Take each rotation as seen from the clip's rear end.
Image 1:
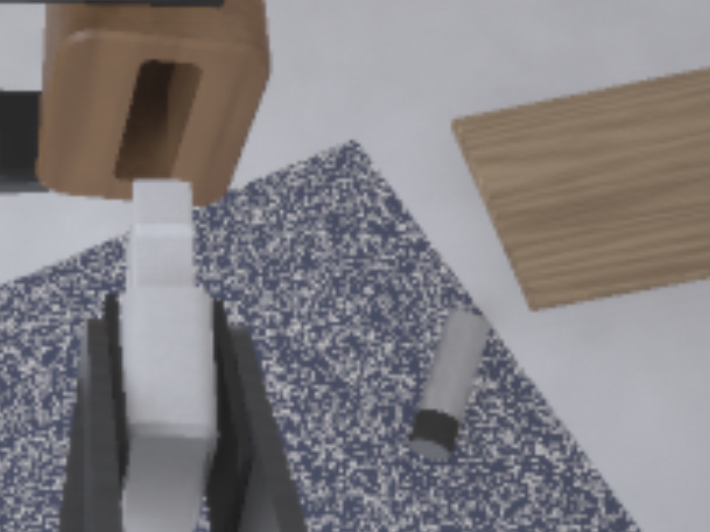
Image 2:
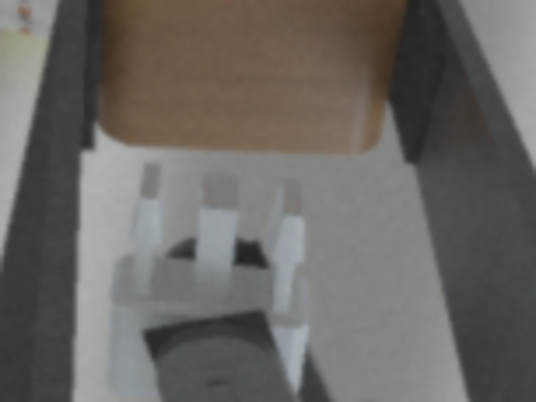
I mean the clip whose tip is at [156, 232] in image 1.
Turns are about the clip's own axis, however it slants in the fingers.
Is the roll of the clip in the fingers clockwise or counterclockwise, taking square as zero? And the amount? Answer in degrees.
counterclockwise, 3 degrees
